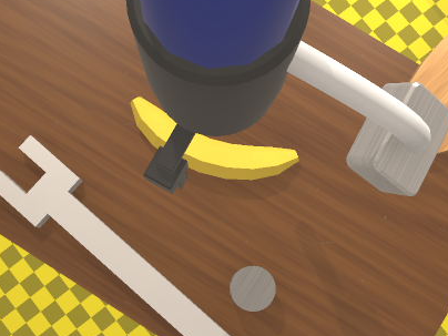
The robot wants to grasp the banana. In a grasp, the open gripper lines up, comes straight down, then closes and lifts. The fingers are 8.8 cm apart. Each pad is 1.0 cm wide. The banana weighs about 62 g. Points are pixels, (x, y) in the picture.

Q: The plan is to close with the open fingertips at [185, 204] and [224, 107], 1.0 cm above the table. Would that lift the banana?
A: Yes
